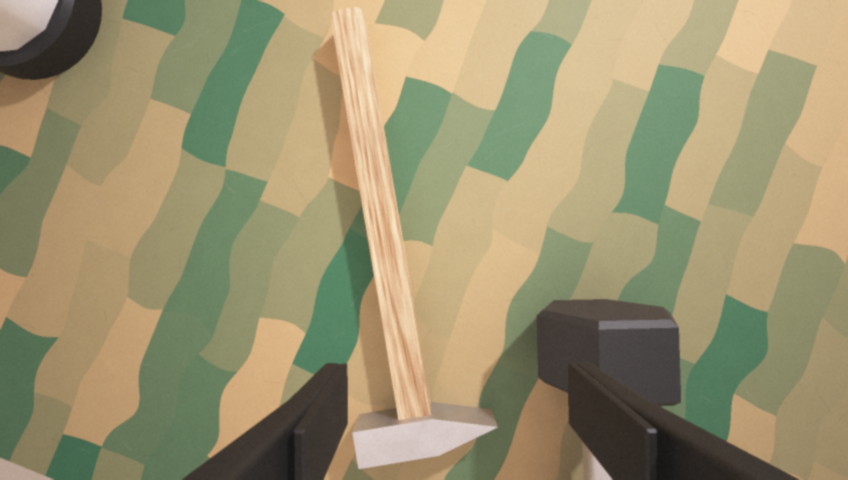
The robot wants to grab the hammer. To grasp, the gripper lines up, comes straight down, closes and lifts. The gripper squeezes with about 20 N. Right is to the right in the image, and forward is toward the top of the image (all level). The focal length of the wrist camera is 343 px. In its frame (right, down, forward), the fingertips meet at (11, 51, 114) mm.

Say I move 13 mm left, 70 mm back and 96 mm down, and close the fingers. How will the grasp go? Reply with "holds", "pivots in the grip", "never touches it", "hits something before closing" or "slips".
hits something before closing
